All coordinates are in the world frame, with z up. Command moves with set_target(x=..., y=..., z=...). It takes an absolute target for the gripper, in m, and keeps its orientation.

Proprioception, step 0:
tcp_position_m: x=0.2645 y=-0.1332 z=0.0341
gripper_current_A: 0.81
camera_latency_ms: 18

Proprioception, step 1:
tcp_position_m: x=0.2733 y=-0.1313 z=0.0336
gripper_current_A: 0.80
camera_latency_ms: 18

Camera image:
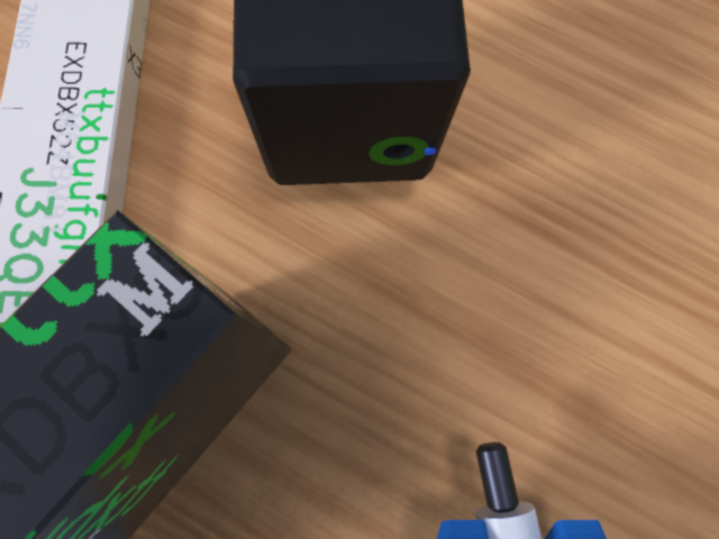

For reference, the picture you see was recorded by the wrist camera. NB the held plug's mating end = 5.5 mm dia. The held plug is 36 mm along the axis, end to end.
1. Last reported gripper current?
0.80 A
